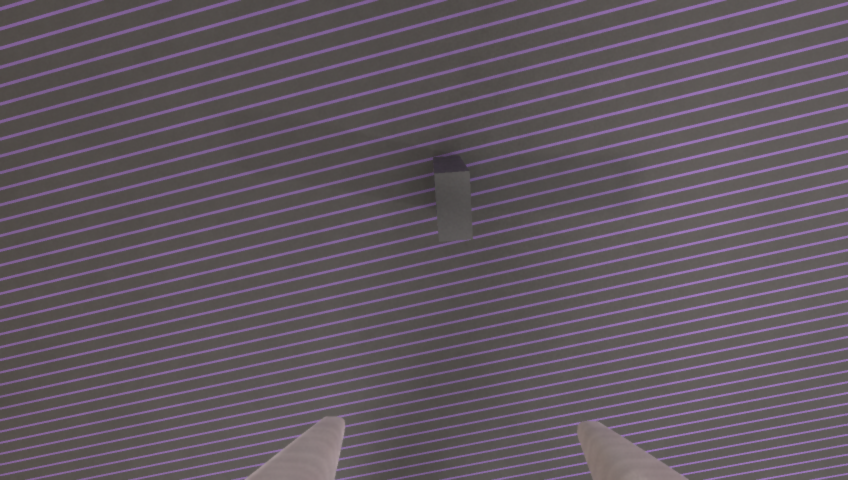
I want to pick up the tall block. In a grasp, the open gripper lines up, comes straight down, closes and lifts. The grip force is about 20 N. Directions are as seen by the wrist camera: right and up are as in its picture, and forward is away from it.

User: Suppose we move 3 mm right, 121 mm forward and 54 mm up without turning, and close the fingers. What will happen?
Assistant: It's held firmly, and lifts cleanly.

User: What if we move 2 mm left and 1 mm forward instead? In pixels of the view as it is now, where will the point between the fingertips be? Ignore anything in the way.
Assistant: (451, 424)

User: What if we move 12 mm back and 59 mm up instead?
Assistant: (465, 202)

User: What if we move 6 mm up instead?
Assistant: (460, 403)

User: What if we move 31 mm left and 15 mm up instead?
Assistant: (343, 369)

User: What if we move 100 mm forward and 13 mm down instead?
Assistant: (443, 365)

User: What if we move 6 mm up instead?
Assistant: (460, 403)

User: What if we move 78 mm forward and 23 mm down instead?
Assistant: (446, 404)

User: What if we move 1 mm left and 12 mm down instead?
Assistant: (458, 472)
